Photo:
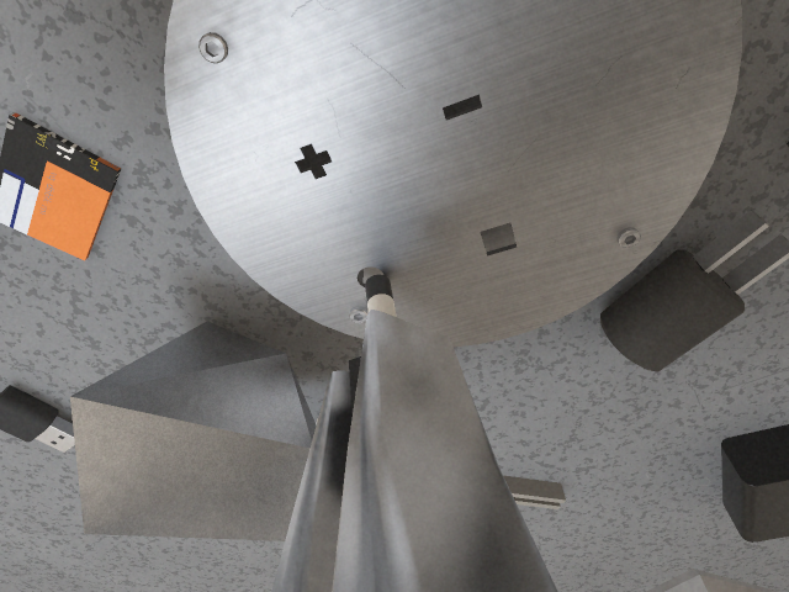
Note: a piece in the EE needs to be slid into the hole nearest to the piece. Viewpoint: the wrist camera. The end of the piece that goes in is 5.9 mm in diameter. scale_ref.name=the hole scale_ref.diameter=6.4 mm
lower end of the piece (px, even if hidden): (377, 282)
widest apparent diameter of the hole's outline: 27 px
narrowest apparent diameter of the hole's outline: 22 px
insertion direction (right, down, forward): [0.00, -0.62, 0.78]
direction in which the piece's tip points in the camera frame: [-0.12, -0.67, 0.73]
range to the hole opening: 11.5 cm
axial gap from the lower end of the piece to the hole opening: 1.4 mm
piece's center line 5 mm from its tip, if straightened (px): (376, 296)
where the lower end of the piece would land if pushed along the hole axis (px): (377, 278)
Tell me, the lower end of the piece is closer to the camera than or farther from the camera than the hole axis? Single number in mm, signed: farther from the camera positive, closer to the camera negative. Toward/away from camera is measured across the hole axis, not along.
+0.1
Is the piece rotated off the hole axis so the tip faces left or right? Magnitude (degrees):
7 deg left
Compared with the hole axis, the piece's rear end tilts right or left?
right
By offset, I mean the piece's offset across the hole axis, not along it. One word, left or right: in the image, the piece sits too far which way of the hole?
right
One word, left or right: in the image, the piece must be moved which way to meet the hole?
left
